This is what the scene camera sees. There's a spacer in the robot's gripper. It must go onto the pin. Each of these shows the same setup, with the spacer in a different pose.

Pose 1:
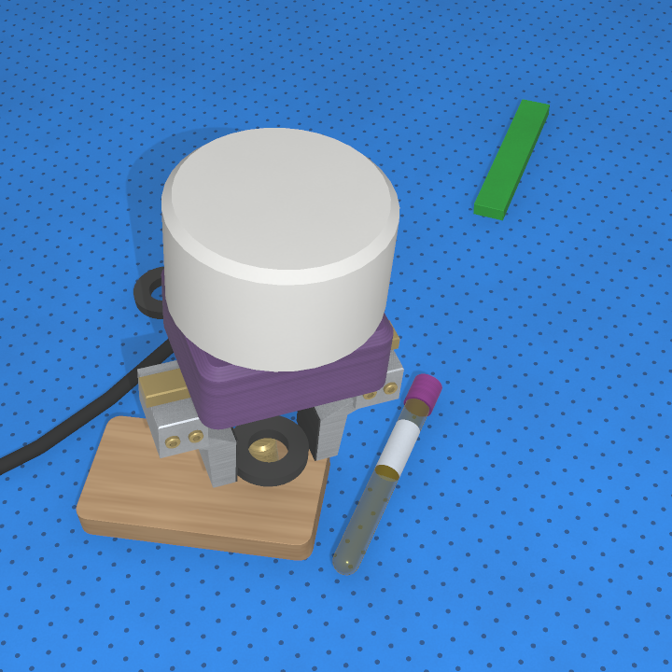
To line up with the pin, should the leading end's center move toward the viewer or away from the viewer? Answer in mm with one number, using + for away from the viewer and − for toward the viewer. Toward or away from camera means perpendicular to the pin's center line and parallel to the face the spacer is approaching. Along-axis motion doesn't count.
11.8
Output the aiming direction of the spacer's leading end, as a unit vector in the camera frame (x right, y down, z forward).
[-0.08, 0.68, 0.73]

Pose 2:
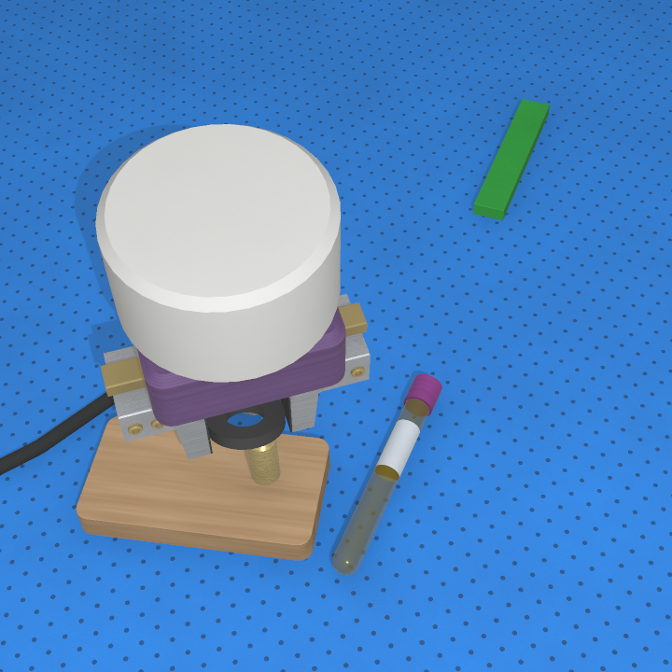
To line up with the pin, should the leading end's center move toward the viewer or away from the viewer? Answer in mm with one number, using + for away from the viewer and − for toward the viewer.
0.2
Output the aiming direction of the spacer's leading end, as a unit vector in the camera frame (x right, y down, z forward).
[0.02, 0.83, 0.56]

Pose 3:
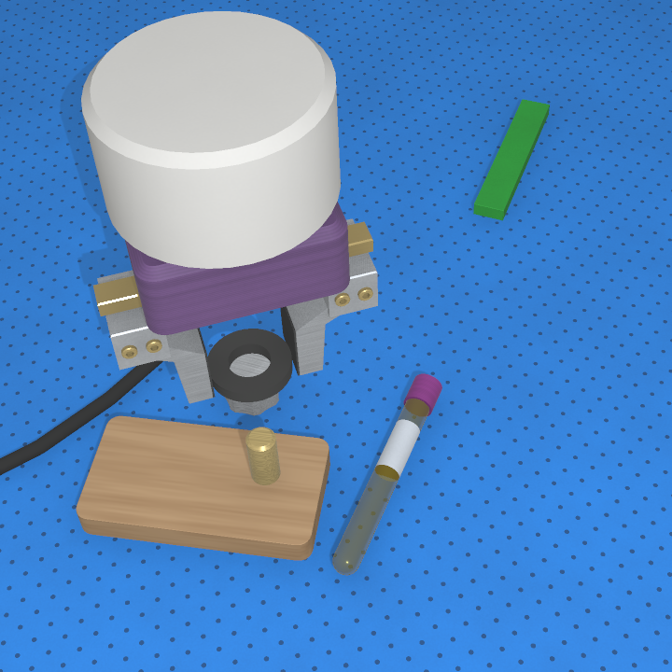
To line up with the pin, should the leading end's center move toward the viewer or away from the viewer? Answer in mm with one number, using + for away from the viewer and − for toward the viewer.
0.0
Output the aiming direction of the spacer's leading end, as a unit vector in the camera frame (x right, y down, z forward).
[0.04, 0.66, 0.75]

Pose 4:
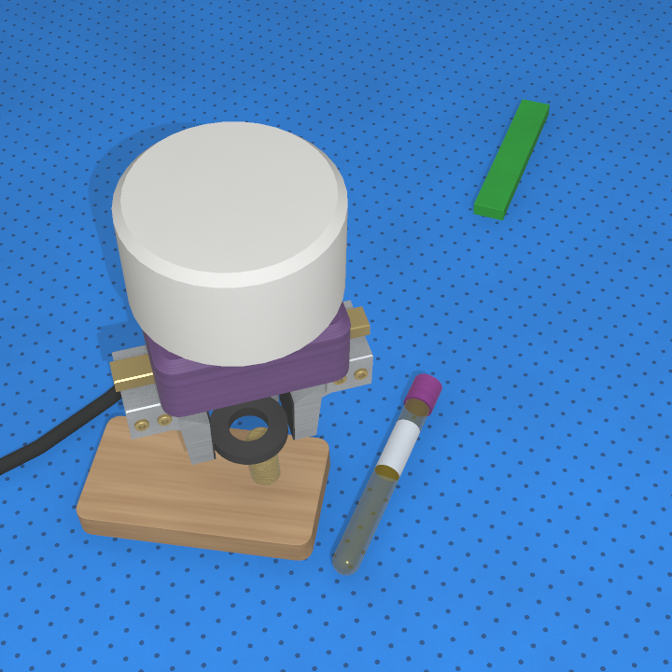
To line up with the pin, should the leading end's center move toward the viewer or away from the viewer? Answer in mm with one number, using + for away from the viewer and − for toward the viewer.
-1.8
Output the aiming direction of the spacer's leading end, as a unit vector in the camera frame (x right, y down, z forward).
[-0.01, 0.63, 0.78]

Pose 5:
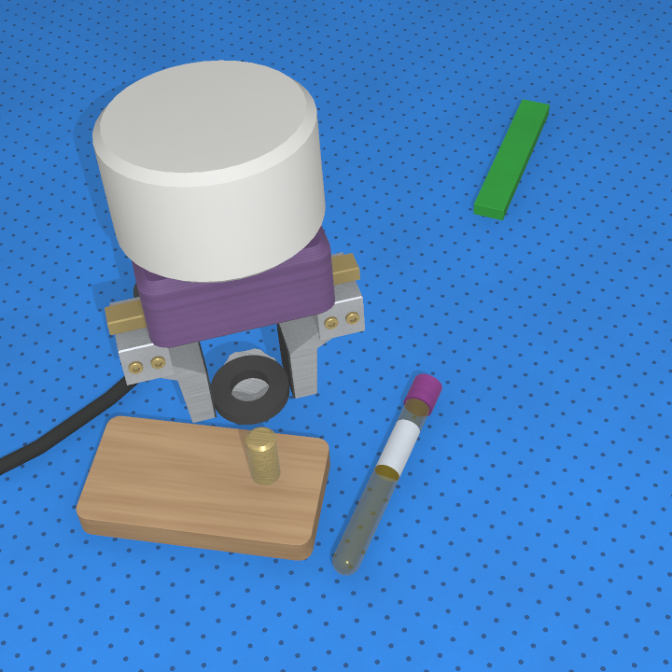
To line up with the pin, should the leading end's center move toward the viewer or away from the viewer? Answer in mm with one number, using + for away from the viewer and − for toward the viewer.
-14.9
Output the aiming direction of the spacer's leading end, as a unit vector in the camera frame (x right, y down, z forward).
[0.08, 0.65, 0.76]

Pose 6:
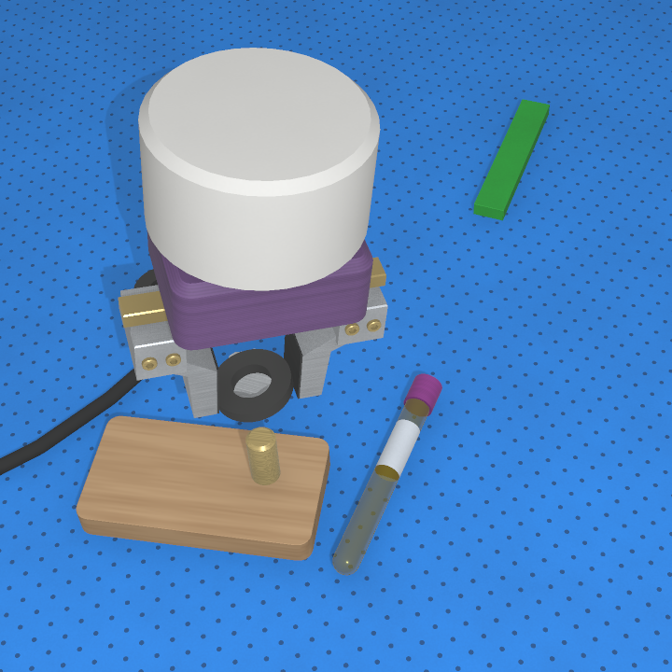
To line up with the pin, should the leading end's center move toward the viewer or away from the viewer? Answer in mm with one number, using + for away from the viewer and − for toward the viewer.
-4.8
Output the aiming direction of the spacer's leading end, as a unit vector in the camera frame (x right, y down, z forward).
[0.15, 0.63, 0.76]

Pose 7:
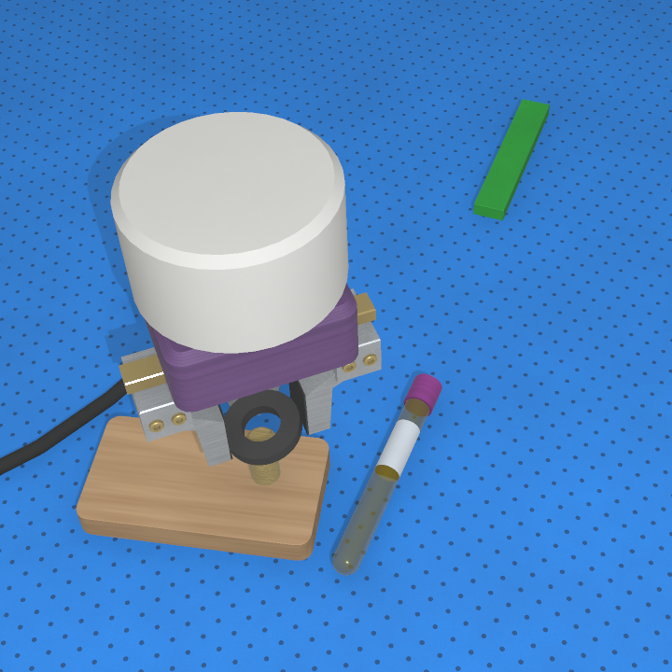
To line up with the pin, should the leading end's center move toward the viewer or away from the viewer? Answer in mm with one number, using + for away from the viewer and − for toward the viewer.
-0.2
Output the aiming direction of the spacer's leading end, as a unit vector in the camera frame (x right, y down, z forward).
[0.17, 0.55, 0.82]
